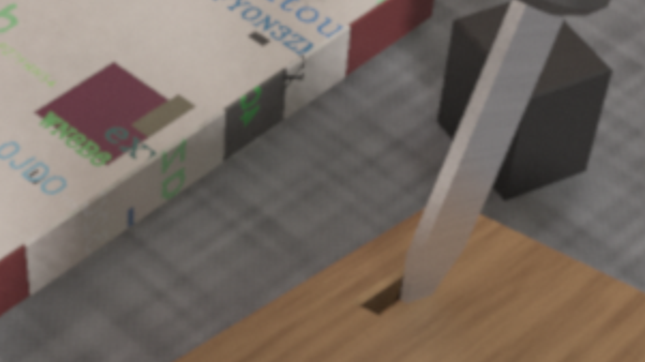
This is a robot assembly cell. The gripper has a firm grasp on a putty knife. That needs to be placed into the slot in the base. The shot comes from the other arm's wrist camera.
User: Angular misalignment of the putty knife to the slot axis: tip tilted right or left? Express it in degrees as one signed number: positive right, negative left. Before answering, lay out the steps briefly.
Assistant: Tip at x=416, y=297
30 mm back along its center line: x=493, y=117
If it were straight, that would be at x=480, y=119
The difference has a component of 11.7 px right
At about 6.94 px/mm, that's 11.7 / 6.94 = 1.7 mm
Its back end leans asin(1.7 / 30) = 3° that way, so its tip points left
Answer: -3
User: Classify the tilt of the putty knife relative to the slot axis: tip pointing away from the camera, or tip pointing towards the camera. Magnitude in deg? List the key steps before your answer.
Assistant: Tip at x=416, y=297
30 mm back along its center line: x=493, y=117
If it were straight, that would be at x=480, y=119
The difference has a component of 7.3 px away from the camera
At about 2.31 px/mm, that's 7.3 / 2.31 = 3.2 mm
Its back end leans asin(3.2 / 30) = 6° that way, so its tip points towards the camera
Answer: 6° towards
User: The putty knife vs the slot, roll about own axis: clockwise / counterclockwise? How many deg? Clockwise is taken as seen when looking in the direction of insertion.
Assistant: 5° clockwise
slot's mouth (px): x=391, y=290
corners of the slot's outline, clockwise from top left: x=358, y=302, x=405, y=270, x=424, y=279, x=377, y=312
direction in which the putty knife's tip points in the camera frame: [-0.32, 0.85, 0.43]
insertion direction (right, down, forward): [-0.25, 0.82, 0.51]
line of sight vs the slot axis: 65°
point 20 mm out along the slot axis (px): x=432, y=174
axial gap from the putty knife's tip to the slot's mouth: 0.7 mm
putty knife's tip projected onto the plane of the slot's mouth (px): x=415, y=301
